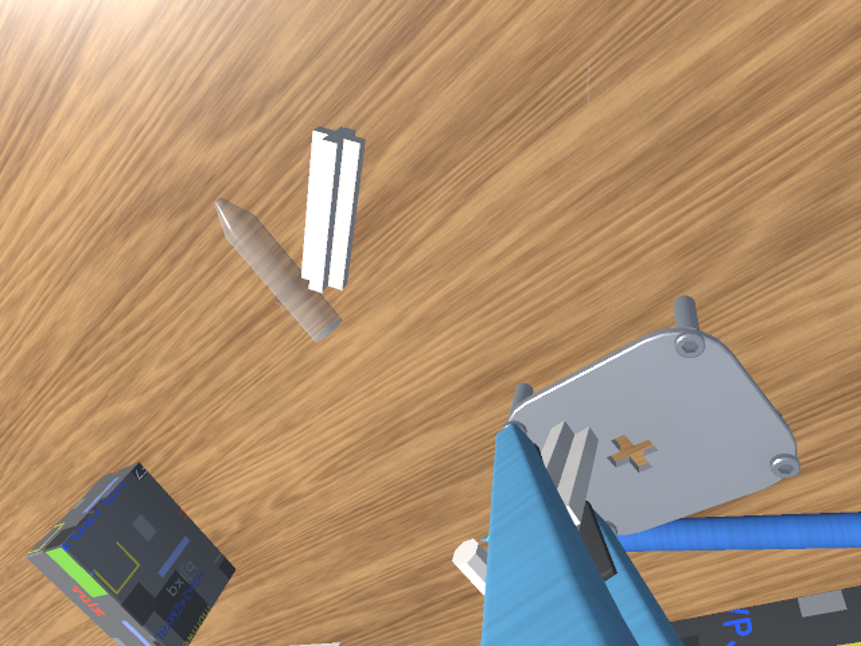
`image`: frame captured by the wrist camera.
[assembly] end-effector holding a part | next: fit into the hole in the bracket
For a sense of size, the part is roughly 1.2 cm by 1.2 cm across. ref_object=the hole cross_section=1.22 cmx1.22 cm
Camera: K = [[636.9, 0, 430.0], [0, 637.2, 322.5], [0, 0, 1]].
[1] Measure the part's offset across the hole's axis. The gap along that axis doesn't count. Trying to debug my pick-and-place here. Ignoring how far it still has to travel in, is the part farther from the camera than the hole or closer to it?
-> Closer
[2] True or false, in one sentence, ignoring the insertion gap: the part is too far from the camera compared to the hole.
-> False, it is not too far from the camera.
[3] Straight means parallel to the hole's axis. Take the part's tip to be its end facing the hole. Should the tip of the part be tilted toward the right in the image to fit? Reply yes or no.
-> no
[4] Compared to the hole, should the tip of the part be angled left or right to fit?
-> Left.
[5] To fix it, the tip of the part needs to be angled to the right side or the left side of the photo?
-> It needs to be angled to the left side.
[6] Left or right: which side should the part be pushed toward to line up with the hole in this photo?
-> right
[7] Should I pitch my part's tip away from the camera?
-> No.
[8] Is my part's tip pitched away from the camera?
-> Yes.
